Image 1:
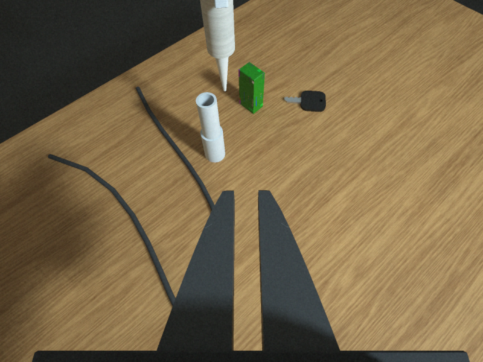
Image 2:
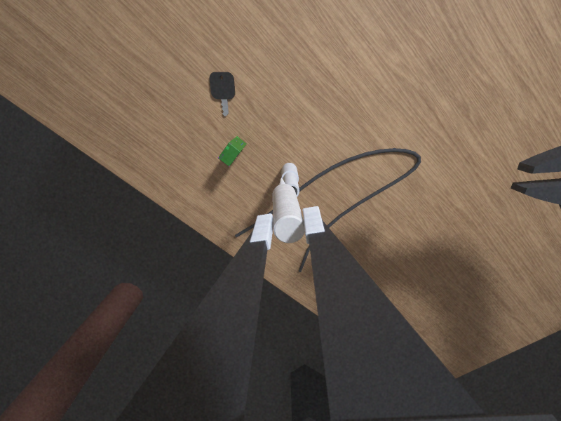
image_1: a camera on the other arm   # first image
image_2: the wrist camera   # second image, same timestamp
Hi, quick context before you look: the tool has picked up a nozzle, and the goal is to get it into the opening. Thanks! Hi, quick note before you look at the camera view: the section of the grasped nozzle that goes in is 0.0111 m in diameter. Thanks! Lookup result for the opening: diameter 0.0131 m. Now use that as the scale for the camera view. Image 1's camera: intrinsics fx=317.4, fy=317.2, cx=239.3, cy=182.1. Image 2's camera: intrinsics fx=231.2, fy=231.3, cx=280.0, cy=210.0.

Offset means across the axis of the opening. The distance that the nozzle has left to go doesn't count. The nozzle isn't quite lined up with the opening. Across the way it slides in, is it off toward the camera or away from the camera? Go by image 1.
away
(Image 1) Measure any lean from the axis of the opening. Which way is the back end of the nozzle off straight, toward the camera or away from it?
Toward the camera, by 3°.
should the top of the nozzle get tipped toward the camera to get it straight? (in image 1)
no
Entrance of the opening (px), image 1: (206, 100)
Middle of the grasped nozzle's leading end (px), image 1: (224, 90)
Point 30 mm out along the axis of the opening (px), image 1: (201, 71)
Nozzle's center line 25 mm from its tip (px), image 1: (222, 67)
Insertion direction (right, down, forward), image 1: [0.02, 0.46, 0.89]
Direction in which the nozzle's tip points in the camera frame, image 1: [0.02, 0.41, 0.91]
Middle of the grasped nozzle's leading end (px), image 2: (281, 179)
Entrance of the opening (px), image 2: (291, 191)
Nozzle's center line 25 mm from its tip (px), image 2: (282, 187)
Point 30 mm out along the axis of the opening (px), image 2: (292, 203)
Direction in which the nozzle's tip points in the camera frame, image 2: [-0.04, -0.42, 0.90]
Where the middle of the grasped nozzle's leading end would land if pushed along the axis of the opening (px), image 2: (281, 178)
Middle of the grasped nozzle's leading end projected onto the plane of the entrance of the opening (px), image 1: (224, 91)
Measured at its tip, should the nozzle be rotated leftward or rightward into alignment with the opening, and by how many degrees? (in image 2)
Rightward, 3°
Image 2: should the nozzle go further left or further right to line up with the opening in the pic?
further right
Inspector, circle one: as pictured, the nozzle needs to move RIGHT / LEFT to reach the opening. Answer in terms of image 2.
Right
